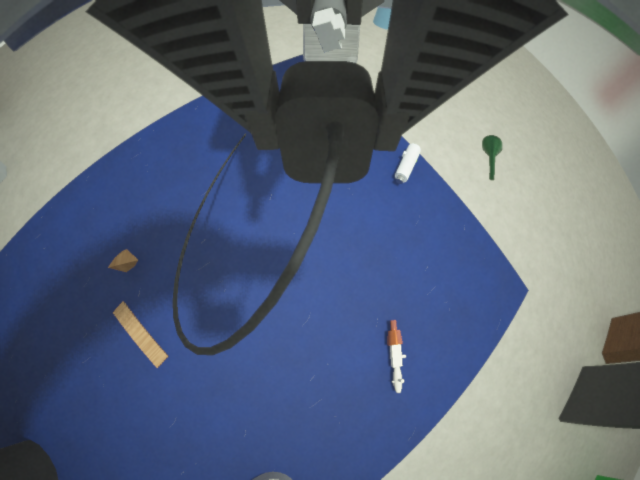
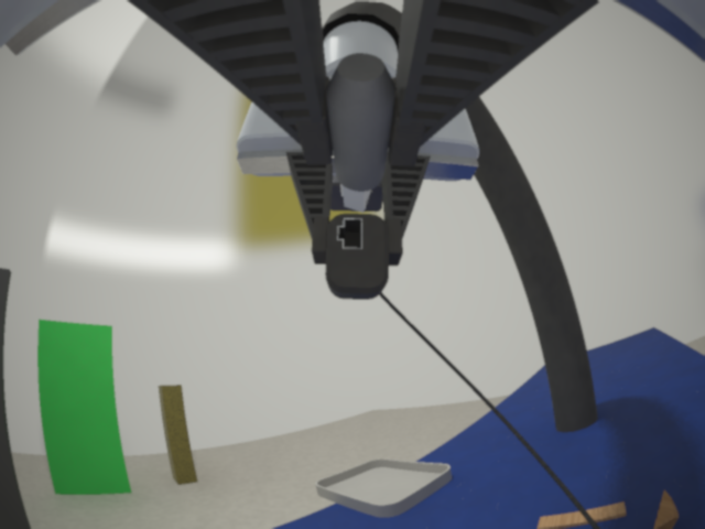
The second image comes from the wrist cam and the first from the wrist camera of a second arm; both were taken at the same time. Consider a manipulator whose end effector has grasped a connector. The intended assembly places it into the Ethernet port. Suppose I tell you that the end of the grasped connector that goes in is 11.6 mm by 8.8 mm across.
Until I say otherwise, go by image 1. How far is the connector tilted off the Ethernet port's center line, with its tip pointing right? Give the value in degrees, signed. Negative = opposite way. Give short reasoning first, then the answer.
Tip at x=327, y=37
30 mm back along its center line: x=329, y=10
If it were straight, that would be at x=327, y=10
The difference has a component of 2.1 px right
At about 2.4 px/mm, that's 2.1 / 2.4 = 0.9 mm
Its tail end leans asin(0.9 / 30) = 2° that way, so its tip points left
Answer: -2
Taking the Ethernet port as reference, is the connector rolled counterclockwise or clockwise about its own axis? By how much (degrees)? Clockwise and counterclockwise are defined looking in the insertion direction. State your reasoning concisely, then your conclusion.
Across its tip, its midline runs from x=315, y=40 to x=339, y=33
Matched to the Ethernet port, that would run from x=314, y=37 to x=340, y=37
So it's rolled about 19° clockwise
Answer: Clockwise, 19 deg
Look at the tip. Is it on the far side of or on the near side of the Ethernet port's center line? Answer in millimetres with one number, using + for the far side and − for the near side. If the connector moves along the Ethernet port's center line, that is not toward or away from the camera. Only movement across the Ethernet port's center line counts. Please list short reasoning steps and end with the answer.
Tip at x=327, y=37, Ethernet port at x=334, y=85
Gap along the axis ≈ 24.0 mm
Pushed straight in, it lands at x=327, y=71
Its miss has a component of 13.7 px to the near side
Scale that way ≈ 2.82 px/mm
Offset = 13.7 / 2.82 = 4.9 mm
Answer: -4.9
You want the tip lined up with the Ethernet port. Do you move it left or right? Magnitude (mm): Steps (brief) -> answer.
Tip at x=327, y=37, Ethernet port at x=334, y=85
Gap along the axis ≈ 24.0 mm
Pushed straight in, it lands at x=327, y=71
Its miss has a component of 6.5 px left
Scale that way ≈ 3.55 px/mm
Offset = 6.5 / 3.55 = 1.8 mm
Answer: Right, 1.8 mm
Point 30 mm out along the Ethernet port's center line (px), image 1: x=332, y=41
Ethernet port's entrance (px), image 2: x=352, y=233
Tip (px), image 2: x=359, y=194
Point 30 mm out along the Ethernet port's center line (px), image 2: x=354, y=199
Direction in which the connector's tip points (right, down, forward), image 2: [0.02, 0.25, 0.97]
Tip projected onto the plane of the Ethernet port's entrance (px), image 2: x=357, y=222
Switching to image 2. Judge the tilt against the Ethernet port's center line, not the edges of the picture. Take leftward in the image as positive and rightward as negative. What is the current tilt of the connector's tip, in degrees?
-2°
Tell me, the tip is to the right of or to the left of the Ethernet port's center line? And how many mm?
Right, 1.8 mm
